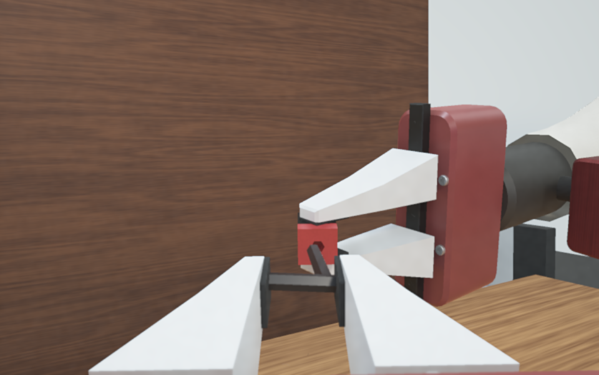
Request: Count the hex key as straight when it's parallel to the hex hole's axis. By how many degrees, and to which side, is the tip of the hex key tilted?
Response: 4° to the left
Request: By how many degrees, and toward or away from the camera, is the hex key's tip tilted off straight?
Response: 8 degrees, away from the camera.
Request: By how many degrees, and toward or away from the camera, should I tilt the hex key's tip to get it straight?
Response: 8 degrees, toward the camera.
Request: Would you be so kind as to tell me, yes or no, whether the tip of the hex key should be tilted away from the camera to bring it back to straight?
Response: No
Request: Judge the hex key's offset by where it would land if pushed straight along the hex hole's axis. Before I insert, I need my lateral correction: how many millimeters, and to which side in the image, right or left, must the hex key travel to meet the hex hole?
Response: 1.7 mm, right
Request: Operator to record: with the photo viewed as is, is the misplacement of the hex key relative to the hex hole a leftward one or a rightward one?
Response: Leftward
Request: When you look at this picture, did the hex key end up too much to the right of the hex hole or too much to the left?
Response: left
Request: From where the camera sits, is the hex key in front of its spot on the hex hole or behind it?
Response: in front
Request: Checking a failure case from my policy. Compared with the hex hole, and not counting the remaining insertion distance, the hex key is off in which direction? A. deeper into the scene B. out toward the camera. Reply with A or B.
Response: B
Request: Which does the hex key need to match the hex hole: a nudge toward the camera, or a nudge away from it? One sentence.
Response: It needs a nudge away from the camera.
